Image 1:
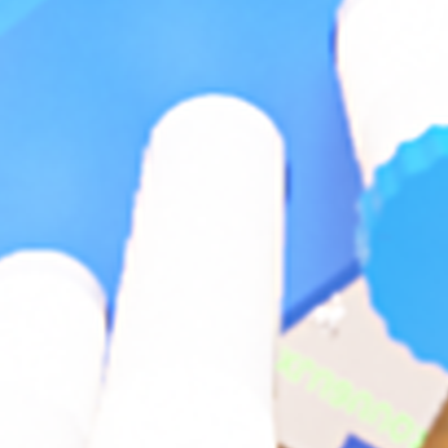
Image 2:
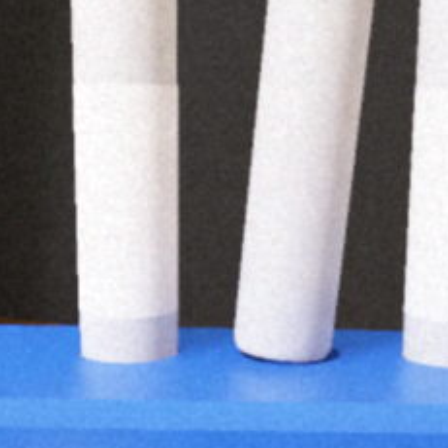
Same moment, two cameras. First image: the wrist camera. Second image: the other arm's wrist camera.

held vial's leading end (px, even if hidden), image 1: (215, 160)
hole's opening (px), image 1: (218, 182)
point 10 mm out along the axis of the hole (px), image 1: (219, 218)
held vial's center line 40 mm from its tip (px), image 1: (192, 368)
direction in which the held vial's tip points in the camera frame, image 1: [0.08, -0.43, 0.90]
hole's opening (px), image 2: (290, 352)
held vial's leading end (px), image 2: (281, 350)
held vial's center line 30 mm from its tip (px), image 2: (310, 93)
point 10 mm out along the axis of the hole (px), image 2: (292, 270)
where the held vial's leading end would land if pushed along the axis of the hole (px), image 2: (281, 355)
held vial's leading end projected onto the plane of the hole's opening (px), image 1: (215, 158)
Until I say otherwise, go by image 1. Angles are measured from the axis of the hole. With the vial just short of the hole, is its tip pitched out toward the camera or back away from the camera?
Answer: Out toward the camera
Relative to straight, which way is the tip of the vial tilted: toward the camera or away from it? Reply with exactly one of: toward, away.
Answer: toward
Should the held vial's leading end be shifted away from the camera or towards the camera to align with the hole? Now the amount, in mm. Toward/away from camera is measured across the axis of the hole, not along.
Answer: away, 2.1 mm
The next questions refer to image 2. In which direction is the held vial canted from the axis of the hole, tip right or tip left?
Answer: left
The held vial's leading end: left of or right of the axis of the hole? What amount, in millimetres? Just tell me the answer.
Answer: left, 1.1 mm
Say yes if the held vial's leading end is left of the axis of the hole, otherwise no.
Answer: yes
